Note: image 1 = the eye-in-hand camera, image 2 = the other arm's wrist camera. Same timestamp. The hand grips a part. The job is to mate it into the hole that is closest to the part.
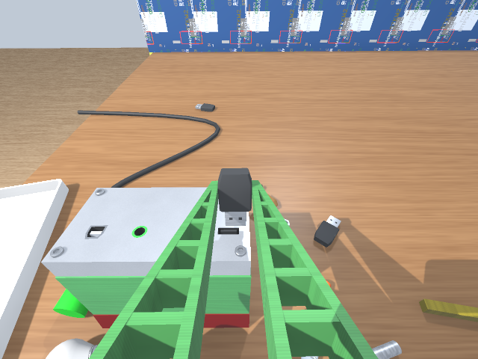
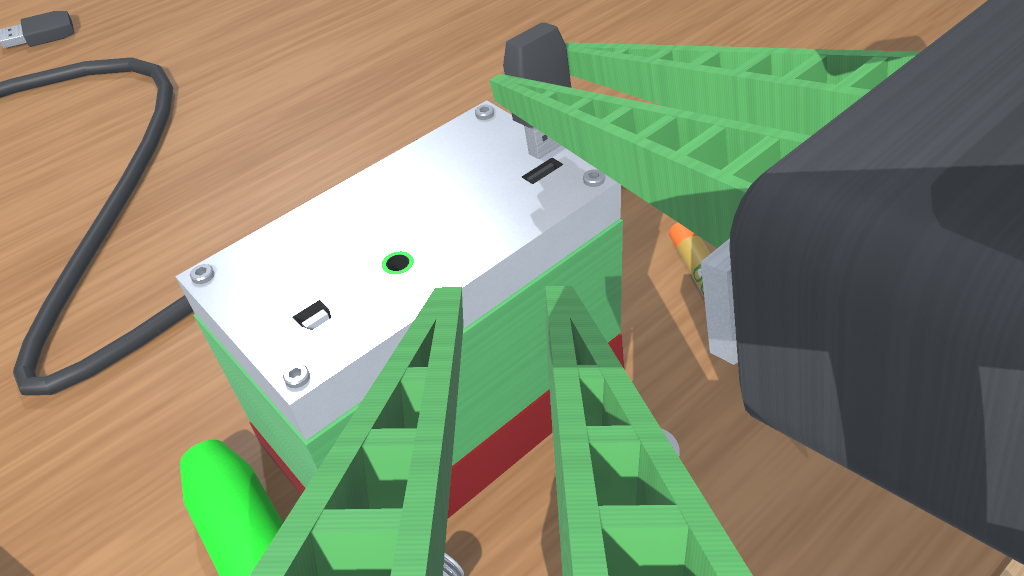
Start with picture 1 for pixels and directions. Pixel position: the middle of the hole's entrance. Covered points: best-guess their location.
[228, 231]

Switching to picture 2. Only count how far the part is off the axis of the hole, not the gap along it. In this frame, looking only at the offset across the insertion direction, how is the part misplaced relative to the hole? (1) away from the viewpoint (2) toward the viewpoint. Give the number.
1

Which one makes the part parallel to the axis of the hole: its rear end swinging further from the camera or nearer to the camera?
nearer

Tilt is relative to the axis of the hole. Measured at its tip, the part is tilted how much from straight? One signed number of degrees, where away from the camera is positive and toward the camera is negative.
-5°

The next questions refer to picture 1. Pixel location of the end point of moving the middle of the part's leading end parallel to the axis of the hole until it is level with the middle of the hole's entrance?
[235, 228]

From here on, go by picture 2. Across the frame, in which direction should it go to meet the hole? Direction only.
left

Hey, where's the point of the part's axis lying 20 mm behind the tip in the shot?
[539, 86]

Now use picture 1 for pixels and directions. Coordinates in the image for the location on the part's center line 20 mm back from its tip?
[235, 195]

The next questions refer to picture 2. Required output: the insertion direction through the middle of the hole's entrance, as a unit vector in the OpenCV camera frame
[0.07, 0.69, 0.72]

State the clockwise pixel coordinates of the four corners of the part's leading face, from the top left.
[528, 154], [558, 136], [568, 141], [539, 160]

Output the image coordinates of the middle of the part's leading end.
[548, 147]

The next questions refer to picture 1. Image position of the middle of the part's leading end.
[235, 223]

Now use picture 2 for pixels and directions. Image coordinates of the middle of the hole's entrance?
[542, 170]

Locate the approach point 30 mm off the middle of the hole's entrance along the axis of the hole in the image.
[536, 81]

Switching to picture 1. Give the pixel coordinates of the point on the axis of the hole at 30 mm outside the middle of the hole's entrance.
[226, 193]

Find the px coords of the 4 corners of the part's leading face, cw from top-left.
[225, 220], [245, 220], [246, 225], [225, 226]

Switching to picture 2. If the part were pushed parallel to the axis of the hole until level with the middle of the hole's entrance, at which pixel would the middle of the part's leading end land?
[549, 161]

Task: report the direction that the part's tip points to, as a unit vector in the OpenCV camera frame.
[0.15, 0.74, 0.65]

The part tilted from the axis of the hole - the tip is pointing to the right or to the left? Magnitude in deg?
4 deg right

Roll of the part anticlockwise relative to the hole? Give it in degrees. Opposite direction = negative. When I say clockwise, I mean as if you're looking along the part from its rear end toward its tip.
1

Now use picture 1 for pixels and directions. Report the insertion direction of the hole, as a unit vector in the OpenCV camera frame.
[0.01, 0.78, 0.63]

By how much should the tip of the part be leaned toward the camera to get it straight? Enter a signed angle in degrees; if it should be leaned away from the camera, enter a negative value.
-6°
